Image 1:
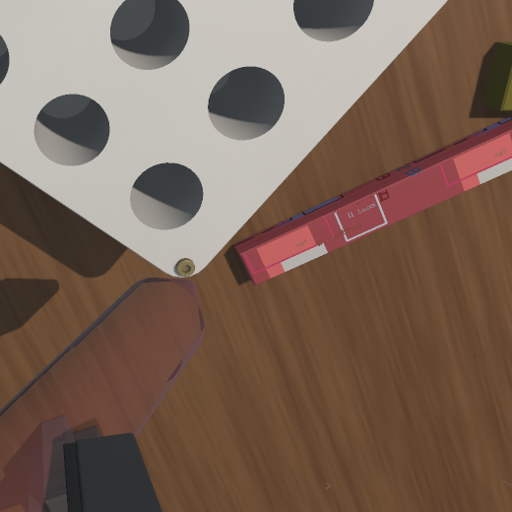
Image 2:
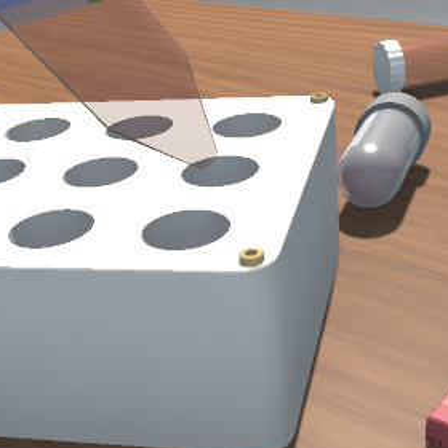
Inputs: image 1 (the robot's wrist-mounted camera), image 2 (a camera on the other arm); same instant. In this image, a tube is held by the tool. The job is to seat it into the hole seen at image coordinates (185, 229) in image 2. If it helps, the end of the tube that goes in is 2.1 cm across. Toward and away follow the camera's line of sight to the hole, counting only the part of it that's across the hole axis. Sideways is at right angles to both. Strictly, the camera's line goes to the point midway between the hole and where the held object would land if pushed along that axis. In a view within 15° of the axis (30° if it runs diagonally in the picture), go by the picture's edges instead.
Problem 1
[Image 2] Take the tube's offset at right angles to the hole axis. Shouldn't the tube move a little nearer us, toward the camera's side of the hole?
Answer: No

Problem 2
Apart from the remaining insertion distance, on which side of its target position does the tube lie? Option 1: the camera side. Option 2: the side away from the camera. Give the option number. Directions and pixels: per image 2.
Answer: 1

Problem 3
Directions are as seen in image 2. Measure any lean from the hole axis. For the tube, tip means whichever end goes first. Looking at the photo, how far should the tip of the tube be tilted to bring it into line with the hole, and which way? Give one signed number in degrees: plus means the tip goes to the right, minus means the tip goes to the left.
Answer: -33°

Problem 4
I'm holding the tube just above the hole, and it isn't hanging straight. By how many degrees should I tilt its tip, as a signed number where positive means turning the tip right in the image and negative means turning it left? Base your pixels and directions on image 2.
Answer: -33°

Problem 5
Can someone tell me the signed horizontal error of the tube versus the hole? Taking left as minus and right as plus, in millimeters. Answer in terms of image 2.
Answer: +7.1 mm

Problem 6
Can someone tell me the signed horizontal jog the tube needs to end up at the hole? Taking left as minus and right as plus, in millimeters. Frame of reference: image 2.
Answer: -7.1 mm

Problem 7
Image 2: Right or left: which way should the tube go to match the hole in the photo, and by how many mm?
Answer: Left, 7.1 mm

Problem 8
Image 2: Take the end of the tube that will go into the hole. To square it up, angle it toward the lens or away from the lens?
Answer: Toward the lens

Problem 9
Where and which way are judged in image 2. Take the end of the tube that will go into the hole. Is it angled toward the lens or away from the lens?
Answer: Away from the lens
